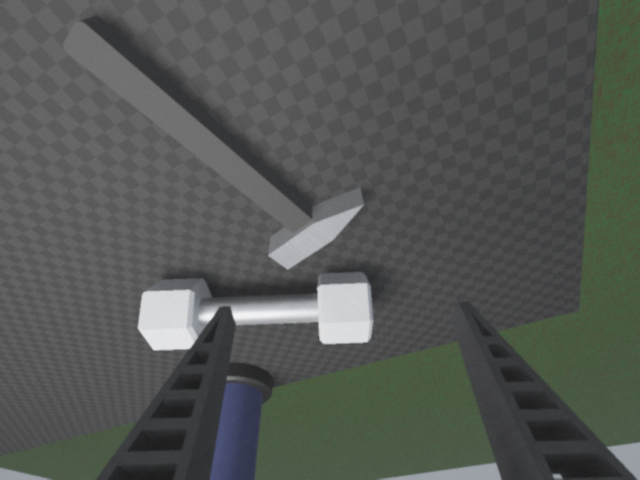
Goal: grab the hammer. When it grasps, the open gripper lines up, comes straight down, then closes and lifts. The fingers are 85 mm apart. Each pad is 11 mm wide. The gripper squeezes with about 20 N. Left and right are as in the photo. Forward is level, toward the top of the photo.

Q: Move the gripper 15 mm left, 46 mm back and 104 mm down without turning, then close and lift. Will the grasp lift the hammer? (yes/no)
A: yes

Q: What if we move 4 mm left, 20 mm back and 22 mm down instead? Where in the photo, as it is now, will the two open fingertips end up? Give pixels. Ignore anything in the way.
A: (239, 301) and (419, 297)

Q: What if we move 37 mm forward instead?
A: (213, 243) and (488, 238)

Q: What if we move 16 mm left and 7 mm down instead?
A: (196, 302) and (409, 298)

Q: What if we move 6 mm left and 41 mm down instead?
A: (236, 242) and (414, 239)

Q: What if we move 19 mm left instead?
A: (182, 315) and (403, 311)

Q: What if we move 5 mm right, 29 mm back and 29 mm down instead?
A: (262, 300) and (428, 297)

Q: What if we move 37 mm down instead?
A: (247, 248) and (428, 245)

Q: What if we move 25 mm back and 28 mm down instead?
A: (252, 297) and (422, 294)
